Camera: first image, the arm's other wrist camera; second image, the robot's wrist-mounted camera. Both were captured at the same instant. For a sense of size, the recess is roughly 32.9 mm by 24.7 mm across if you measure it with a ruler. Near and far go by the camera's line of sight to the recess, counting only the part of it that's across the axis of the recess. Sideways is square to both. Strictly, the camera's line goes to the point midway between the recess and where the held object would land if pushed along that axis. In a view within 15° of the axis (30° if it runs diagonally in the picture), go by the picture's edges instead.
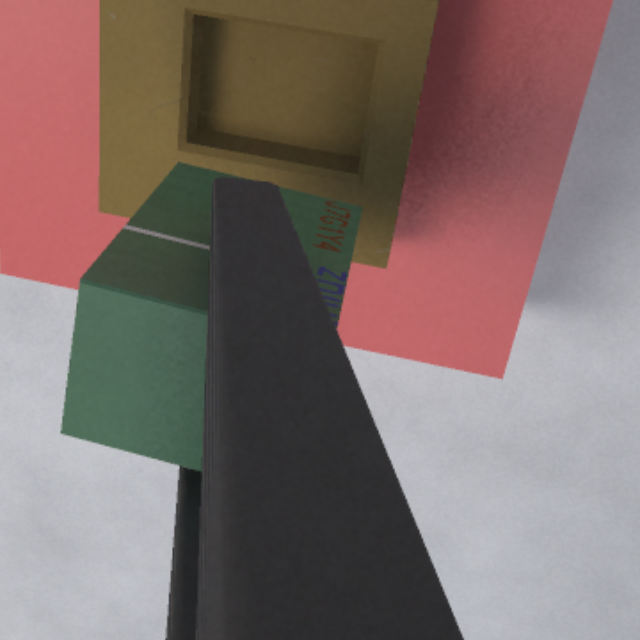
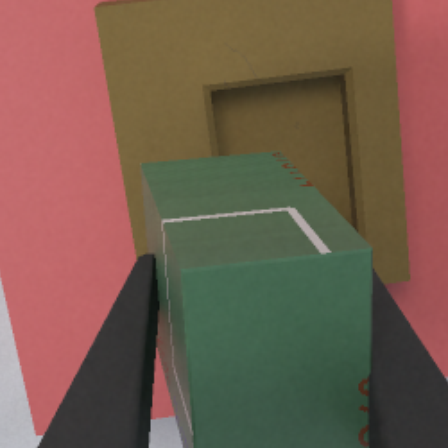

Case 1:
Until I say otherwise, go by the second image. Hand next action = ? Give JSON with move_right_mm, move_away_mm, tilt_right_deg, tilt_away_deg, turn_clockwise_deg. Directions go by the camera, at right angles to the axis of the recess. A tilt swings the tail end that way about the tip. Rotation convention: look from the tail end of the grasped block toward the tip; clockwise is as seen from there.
{"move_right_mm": 15.2, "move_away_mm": -2.3, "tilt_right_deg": -7, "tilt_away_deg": -3, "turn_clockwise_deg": -4}

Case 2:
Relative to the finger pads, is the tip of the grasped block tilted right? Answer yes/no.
no
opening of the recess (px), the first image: [275, 98]
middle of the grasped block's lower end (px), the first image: [257, 245]
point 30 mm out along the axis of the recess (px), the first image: [234, 168]
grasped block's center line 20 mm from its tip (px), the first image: [233, 297]
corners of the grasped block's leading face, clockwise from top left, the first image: [179, 161], [363, 206], [331, 326], [159, 282]
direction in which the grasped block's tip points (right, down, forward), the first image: [0.16, -0.39, 0.91]
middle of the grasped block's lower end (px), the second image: [216, 247]
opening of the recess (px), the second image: [287, 171]
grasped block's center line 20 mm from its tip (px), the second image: [239, 293]
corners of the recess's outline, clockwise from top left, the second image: [210, 91], [346, 75], [360, 245], [233, 262]
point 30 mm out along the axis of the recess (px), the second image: [307, 217]
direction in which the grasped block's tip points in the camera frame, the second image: [-0.23, -0.35, 0.91]
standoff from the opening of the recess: 2.65 cm
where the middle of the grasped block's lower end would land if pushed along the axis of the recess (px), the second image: [211, 202]
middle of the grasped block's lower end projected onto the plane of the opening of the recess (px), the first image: [289, 177]

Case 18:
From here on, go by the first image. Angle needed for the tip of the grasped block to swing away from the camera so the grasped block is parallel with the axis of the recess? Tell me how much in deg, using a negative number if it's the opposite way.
-8
